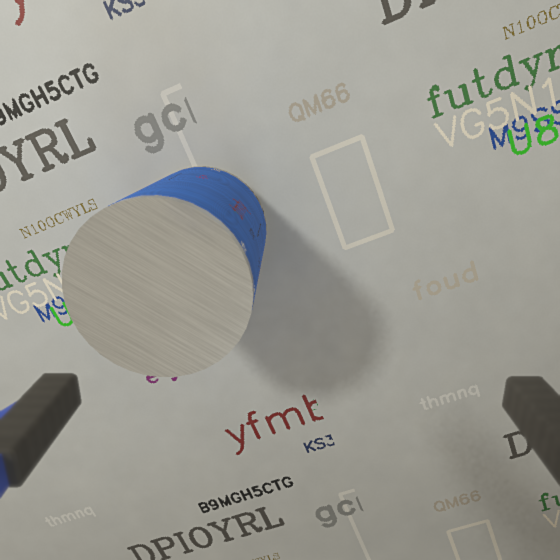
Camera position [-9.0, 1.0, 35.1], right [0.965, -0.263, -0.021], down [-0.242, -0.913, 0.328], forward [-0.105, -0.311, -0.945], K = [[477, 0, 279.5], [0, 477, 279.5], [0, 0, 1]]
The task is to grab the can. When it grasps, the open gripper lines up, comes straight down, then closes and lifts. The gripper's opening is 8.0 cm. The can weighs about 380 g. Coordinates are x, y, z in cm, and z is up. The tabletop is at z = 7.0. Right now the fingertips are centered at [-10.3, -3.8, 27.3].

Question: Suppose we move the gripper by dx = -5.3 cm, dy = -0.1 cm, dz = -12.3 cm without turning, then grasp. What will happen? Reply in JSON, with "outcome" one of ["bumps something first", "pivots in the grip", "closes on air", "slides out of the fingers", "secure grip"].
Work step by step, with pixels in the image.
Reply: Open fingertips: [87, 267] and [265, 267]
Their height above the table: 7.9 cm
Way in: clear.
The fingers overlap it by 3.1 cm from their tips.
Width at the pads: 7.3 cm
Once gripped, the pads press on it head-on.
Weight: about 380 g
Center of mass: [186, 253], 0.3 cm horizontally from the middle of where it's gripped
The pads can hold that.
Answer: {"outcome": "secure grip"}

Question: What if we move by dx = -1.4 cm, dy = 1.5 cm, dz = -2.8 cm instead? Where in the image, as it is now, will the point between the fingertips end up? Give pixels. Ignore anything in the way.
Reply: [218, 287]

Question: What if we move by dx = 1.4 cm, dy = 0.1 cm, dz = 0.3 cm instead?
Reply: [361, 378]
